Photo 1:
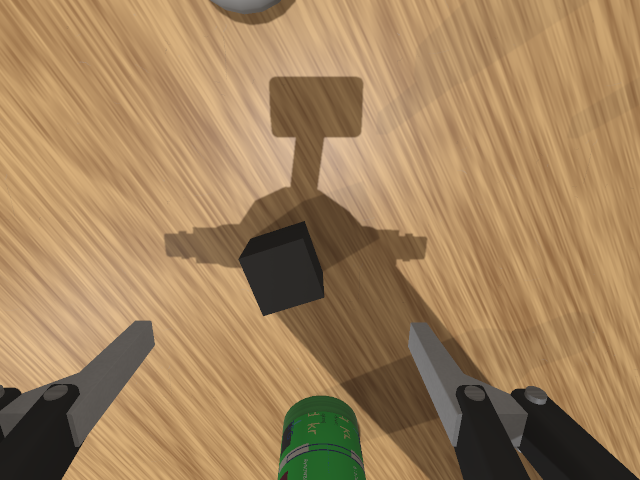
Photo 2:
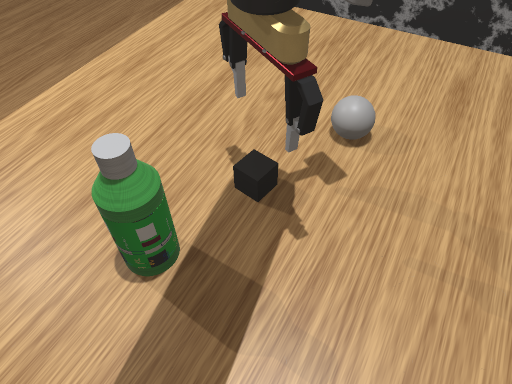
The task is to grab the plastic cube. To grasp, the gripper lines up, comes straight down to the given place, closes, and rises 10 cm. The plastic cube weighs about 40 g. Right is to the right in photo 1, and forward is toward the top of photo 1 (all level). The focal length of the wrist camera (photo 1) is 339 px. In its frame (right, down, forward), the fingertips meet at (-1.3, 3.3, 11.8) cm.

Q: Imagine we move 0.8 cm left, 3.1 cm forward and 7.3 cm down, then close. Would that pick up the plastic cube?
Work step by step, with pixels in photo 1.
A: Open fingertips: (192, 201) and (362, 204)
Their height above the table: 2.4 cm
Way in: clear.
Between the pads: nothing. They close 1.1 cm to the side of it.
Answer: No

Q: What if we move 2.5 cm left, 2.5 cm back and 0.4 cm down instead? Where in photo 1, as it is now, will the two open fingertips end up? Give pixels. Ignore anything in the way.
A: (103, 384) and (337, 384)

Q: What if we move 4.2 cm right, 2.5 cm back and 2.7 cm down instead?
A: (284, 345) and (481, 346)
